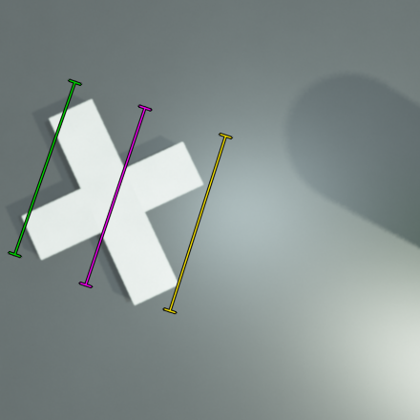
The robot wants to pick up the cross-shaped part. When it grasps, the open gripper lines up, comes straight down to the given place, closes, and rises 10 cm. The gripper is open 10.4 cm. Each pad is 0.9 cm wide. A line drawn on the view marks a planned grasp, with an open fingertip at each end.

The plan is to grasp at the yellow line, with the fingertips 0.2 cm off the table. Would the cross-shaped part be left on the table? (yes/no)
yes
